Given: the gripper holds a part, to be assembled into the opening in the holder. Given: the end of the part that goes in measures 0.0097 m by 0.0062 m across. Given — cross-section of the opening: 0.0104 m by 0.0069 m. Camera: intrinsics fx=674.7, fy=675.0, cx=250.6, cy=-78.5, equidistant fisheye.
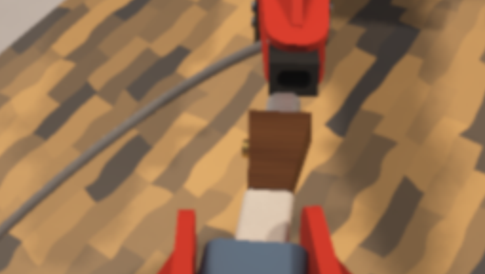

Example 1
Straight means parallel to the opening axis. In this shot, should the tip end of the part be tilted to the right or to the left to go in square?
It should be tilted to the left.

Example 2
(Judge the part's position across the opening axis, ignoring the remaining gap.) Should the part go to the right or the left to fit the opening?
It should go to the right.

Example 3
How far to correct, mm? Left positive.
-3.0 mm

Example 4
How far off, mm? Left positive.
3.0 mm
